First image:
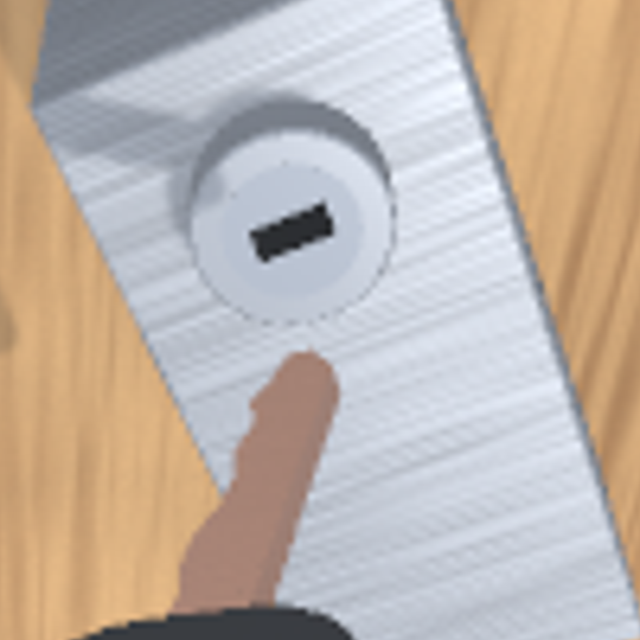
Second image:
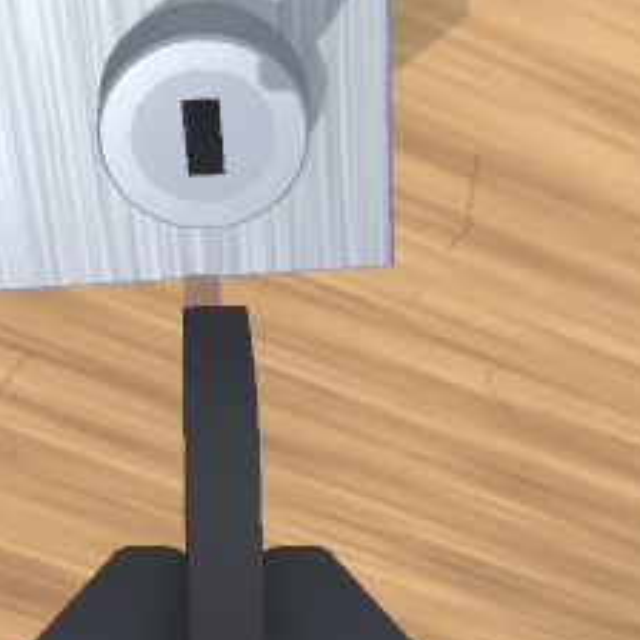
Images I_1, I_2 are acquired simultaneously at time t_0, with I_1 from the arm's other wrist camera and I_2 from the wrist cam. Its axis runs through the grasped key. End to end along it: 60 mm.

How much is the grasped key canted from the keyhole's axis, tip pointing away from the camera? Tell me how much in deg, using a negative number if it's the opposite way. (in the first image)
-1

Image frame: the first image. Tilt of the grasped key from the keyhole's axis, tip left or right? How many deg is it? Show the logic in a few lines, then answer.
Tip at [304, 366]
30 mm back along its center line: [219, 601]
If it were straight, that would be at [320, 593]
The difference has a component of 102.2 px left
At about 14.52 px/mm, that's 102.2 / 14.52 = 7.0 mm
Its tail end leans asin(7.0 / 30) = 13° that way, so its tip points right
Final answer: right, 13°

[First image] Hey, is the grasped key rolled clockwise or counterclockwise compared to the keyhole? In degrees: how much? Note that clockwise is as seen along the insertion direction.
clockwise, 4°

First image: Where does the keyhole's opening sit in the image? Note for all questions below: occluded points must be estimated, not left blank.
[292, 232]

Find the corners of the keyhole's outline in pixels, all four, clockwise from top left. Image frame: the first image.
[247, 231], [324, 201], [337, 233], [261, 263]

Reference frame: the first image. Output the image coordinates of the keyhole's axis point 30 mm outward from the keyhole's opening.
[305, 411]

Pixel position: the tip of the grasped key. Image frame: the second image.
[201, 286]

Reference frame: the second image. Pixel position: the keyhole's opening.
[203, 137]

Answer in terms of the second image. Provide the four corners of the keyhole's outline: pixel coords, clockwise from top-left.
[180, 100], [219, 97], [225, 174], [188, 176]

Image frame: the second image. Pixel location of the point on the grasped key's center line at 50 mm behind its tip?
[220, 587]

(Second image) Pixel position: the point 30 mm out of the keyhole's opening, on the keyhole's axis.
[200, 333]

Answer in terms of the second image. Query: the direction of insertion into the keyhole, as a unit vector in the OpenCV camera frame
[0.00, -0.69, 0.72]

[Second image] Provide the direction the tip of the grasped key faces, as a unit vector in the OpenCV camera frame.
[-0.03, -0.50, 0.86]

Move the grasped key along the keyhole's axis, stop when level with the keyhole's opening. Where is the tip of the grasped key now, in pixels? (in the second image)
[203, 139]

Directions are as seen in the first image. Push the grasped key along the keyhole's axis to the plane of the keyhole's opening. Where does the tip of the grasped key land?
[294, 231]

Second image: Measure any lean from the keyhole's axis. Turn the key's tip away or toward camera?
toward
